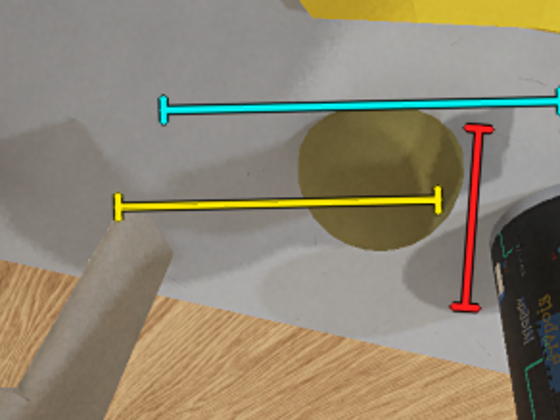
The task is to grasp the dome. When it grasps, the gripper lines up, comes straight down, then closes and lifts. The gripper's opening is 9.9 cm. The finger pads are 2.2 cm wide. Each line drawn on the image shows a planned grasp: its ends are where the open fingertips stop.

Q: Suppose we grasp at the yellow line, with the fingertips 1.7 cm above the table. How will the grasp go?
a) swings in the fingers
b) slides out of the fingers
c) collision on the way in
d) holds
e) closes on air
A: c
